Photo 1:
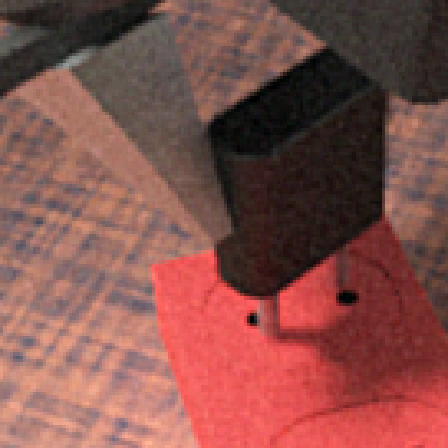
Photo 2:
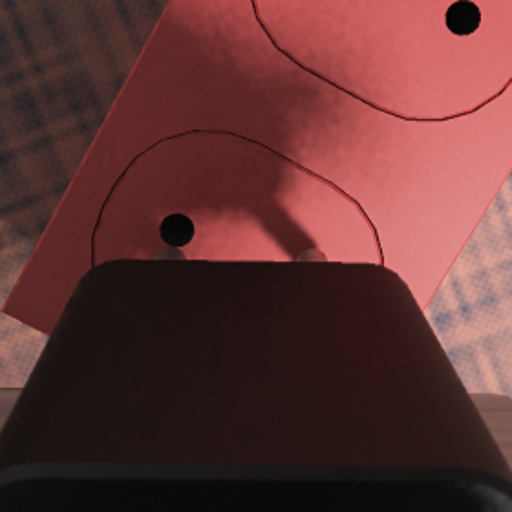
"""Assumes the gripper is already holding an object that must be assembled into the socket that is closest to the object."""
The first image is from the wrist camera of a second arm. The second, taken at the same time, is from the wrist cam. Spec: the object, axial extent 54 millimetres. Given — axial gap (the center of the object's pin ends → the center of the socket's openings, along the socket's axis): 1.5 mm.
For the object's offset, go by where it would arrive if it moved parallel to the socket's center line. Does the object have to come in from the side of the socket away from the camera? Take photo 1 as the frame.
No

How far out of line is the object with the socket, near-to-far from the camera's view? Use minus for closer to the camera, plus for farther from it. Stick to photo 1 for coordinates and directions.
-0.8 mm

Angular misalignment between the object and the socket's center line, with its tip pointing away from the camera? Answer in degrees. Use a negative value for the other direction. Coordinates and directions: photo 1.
1

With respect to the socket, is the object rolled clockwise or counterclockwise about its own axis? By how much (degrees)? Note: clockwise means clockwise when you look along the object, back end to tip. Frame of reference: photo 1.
counterclockwise, 28°

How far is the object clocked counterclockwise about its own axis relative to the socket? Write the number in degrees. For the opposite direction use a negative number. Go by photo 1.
28
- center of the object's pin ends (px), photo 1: (303, 306)
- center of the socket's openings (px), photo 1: (302, 308)
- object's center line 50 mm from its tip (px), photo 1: (299, 113)
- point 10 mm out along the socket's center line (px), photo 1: (301, 273)
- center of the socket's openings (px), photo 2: (238, 262)
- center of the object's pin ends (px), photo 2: (241, 261)
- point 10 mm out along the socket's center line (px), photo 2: (238, 294)
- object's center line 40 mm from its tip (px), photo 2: (245, 445)
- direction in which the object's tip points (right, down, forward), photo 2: [-0.01, -0.12, 0.99]
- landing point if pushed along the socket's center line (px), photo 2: (241, 257)
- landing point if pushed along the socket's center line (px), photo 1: (303, 311)
